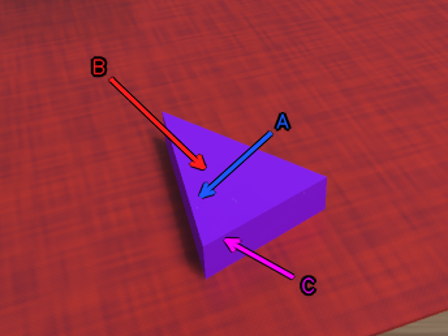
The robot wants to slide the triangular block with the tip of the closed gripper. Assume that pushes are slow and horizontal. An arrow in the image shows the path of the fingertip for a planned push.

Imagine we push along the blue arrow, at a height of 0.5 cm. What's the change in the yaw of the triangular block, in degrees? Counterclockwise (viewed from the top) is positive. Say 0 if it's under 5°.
35
